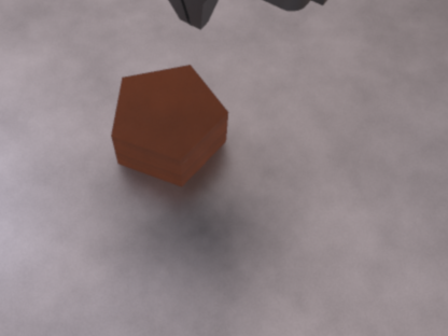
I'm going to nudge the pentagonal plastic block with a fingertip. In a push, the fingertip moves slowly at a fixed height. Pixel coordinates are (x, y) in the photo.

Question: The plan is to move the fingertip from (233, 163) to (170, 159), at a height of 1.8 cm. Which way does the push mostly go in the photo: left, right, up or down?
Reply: left

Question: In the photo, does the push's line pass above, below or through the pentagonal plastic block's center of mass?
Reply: Below it

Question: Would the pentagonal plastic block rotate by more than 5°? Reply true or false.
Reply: true
